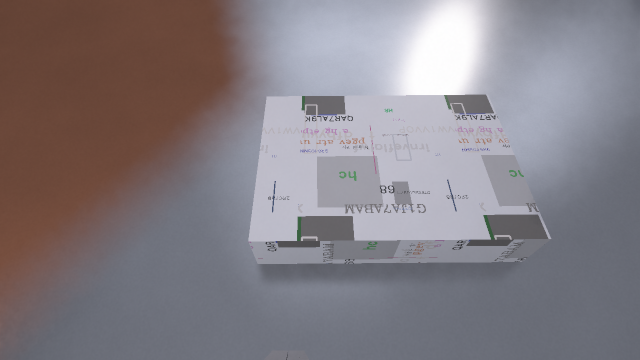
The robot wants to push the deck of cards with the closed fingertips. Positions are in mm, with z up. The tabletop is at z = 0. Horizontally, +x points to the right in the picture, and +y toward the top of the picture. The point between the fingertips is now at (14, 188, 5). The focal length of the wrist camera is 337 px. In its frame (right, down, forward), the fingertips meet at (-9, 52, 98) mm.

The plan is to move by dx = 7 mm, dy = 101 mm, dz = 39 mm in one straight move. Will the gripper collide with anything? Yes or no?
Yes

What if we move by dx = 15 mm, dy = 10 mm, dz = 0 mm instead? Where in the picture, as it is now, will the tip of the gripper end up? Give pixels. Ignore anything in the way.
(338, 320)
